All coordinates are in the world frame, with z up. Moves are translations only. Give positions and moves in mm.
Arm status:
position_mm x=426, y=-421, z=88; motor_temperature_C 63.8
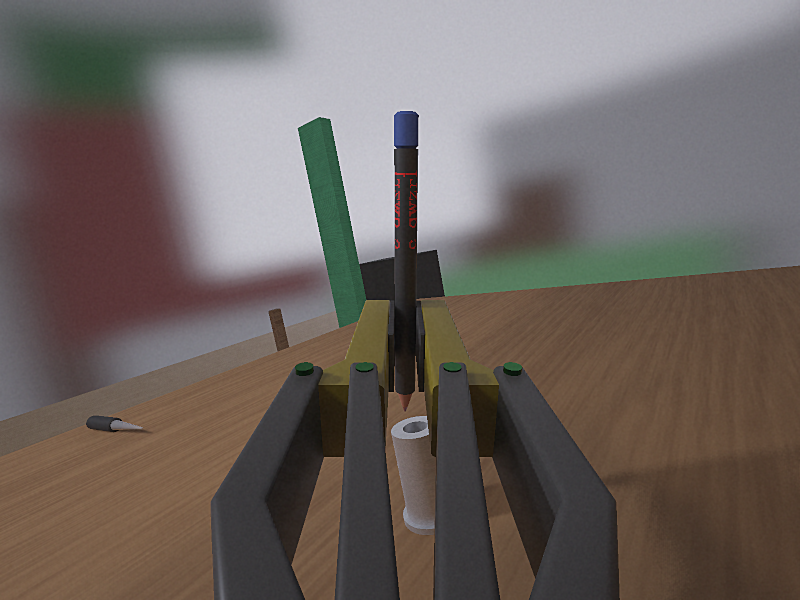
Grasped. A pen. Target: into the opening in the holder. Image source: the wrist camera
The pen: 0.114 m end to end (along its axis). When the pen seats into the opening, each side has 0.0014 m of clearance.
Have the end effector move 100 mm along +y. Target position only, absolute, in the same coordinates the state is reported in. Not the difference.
x=426, y=-321, z=88
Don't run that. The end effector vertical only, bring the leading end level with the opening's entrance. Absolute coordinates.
x=426, y=-421, z=78
